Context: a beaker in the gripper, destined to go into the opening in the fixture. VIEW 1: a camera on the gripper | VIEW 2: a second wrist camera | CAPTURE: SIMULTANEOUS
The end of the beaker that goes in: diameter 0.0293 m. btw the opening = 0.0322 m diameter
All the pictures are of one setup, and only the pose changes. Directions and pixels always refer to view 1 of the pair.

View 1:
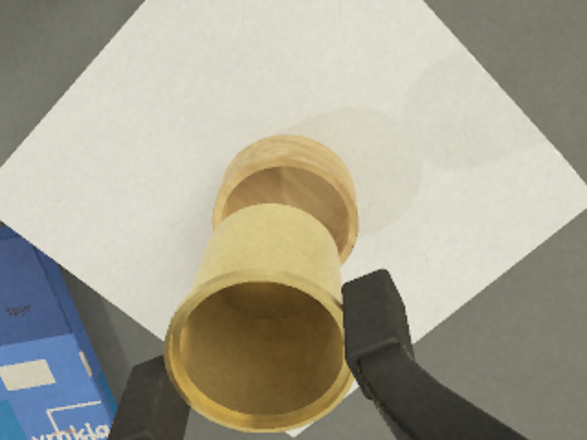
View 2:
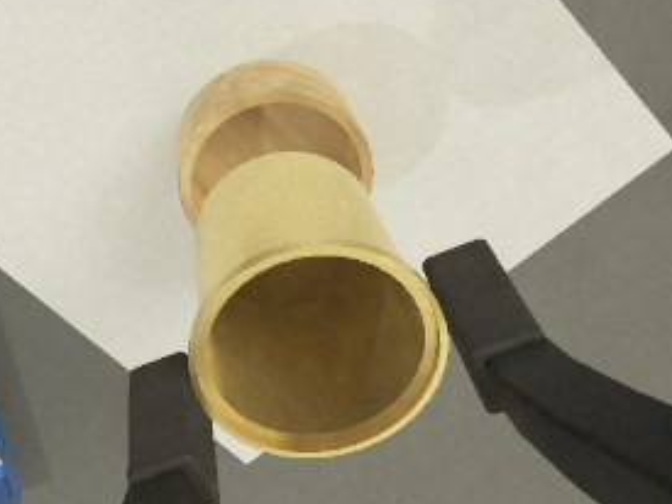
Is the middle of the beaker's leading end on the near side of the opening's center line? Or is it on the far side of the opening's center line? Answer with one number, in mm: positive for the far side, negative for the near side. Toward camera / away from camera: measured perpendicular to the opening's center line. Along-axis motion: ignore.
-3.2
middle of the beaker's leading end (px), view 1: [272, 264]
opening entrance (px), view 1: [285, 226]
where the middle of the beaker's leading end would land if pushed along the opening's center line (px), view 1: [277, 213]

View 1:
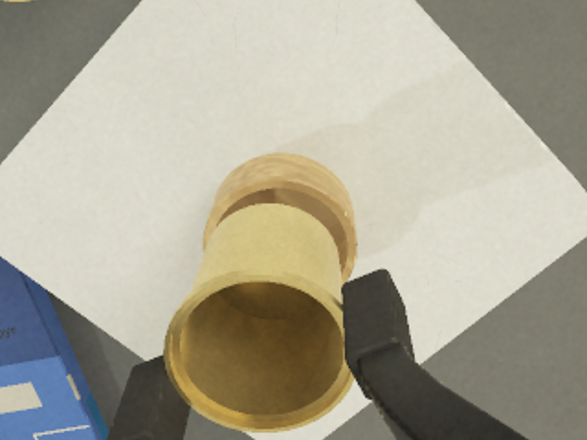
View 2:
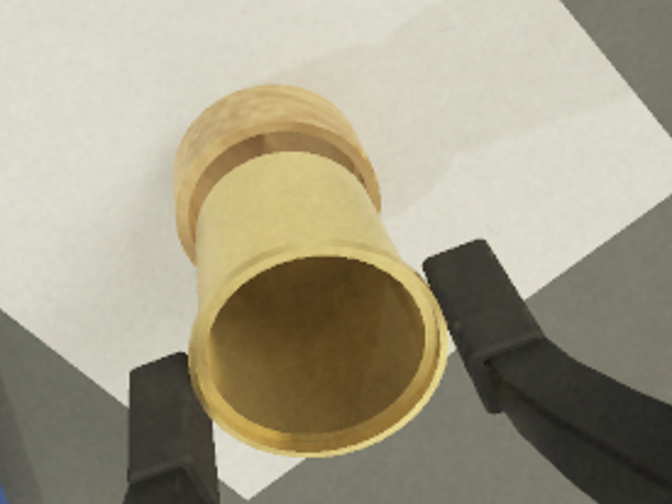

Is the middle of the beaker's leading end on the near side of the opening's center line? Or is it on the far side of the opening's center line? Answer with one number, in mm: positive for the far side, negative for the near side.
-4.2
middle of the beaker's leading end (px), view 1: [272, 264]
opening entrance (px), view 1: [280, 250]
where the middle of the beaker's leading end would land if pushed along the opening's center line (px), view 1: [275, 234]

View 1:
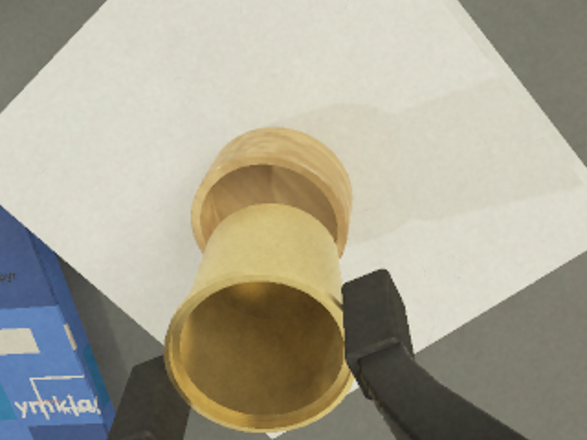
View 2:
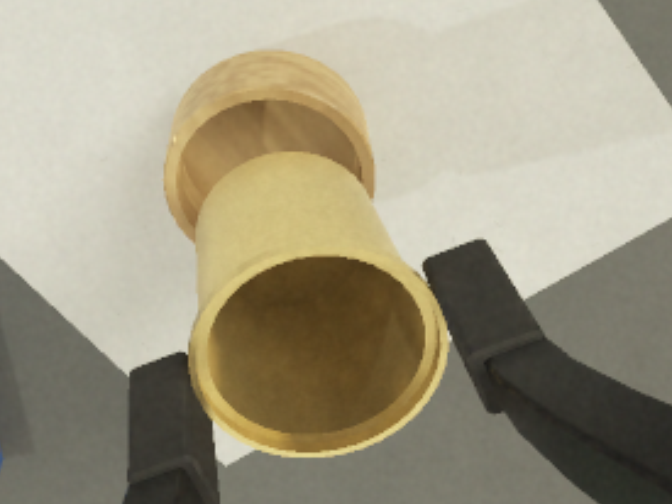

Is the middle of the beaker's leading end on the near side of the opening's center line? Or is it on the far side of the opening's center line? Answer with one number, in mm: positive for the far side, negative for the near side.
0.9
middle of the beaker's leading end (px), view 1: [272, 264]
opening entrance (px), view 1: [268, 227]
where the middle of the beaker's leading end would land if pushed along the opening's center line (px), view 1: [281, 235]

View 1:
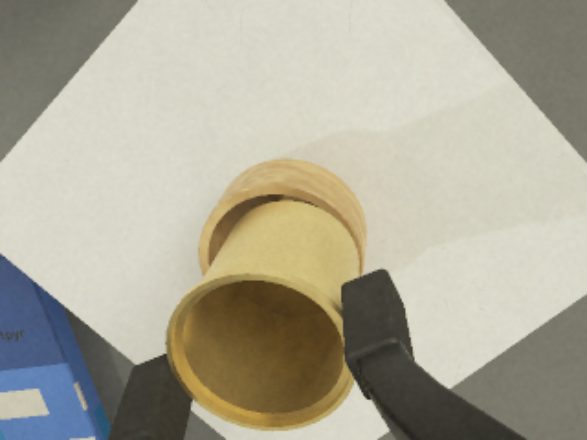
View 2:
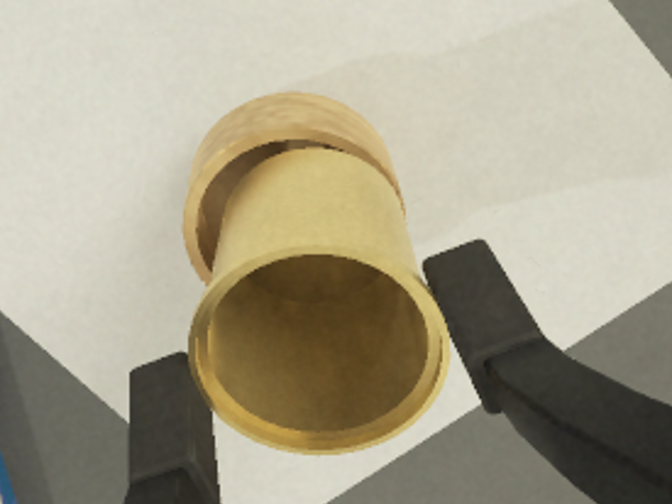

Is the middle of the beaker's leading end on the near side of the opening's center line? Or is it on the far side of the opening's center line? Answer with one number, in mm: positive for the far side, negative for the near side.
-2.0
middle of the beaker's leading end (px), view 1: [291, 261]
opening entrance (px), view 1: [279, 262]
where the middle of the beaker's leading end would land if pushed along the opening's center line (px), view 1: [293, 258]
